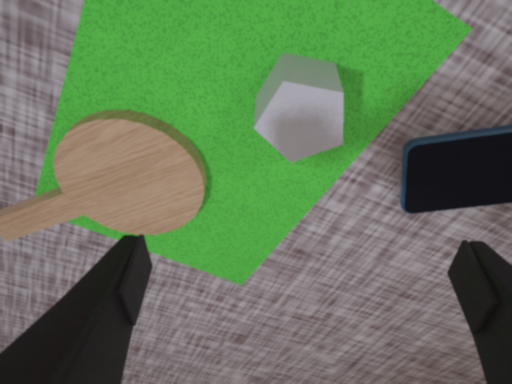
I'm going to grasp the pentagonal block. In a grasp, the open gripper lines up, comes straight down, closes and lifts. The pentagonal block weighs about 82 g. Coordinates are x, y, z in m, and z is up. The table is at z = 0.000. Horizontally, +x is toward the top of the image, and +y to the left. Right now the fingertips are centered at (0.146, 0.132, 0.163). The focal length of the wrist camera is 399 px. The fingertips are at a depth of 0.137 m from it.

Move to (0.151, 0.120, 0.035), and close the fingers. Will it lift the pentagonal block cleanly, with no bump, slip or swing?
Yes

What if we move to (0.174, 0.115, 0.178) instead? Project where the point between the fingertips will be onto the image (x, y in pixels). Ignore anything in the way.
(371, 228)

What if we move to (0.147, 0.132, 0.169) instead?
(300, 264)
